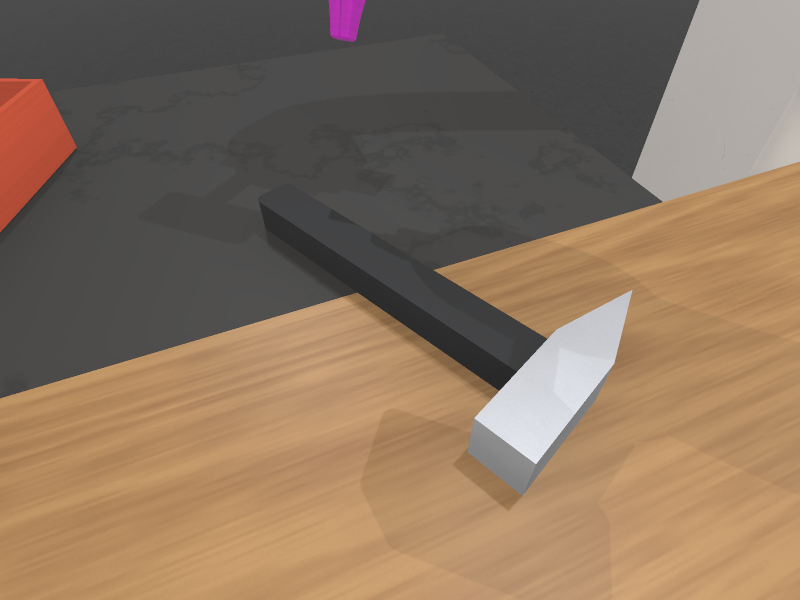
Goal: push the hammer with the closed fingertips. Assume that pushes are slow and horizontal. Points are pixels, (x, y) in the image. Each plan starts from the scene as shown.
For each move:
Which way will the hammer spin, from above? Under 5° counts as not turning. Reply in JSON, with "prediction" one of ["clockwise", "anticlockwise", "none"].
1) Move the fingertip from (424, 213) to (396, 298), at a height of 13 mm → {"prediction": "anticlockwise"}
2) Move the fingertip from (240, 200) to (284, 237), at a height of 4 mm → {"prediction": "none"}
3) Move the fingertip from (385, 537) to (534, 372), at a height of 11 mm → {"prediction": "none"}
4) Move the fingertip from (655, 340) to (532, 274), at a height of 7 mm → {"prediction": "anticlockwise"}
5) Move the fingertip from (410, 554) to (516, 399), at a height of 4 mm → {"prediction": "none"}
